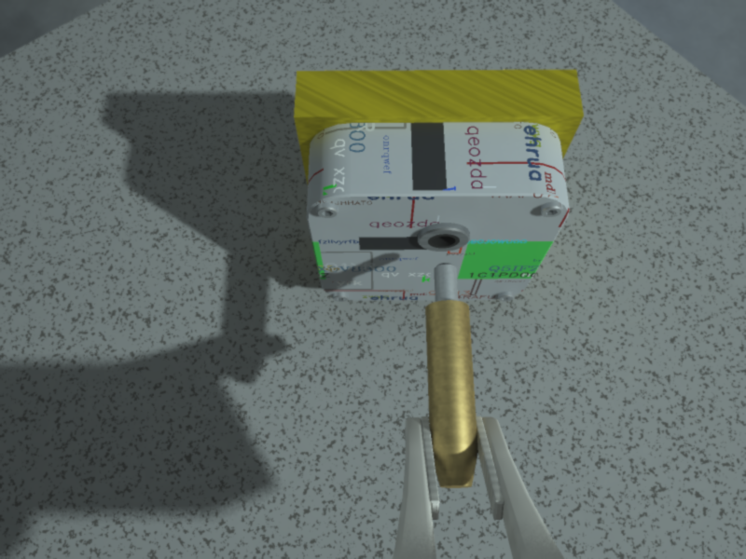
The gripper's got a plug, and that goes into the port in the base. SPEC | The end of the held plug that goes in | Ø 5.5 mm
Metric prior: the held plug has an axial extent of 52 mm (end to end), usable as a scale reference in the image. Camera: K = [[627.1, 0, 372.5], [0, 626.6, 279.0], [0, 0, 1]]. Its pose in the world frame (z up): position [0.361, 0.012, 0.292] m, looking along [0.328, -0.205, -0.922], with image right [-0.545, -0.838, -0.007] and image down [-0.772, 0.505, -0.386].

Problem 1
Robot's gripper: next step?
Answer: It's lined up and straight, so push it straight in.
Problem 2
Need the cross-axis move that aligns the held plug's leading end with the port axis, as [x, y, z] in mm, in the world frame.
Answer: [0.0, 0.0, 0.0]
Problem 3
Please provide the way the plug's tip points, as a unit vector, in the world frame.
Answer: [0.84, -0.55, 0.00]
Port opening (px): (443, 241)
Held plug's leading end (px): (444, 265)
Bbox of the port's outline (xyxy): [432, 235, 455, 246]
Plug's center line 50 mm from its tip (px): (455, 478)
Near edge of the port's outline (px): (443, 235)
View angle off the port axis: 64°
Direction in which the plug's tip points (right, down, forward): [0.00, -0.92, 0.39]
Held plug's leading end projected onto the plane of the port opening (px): (443, 241)
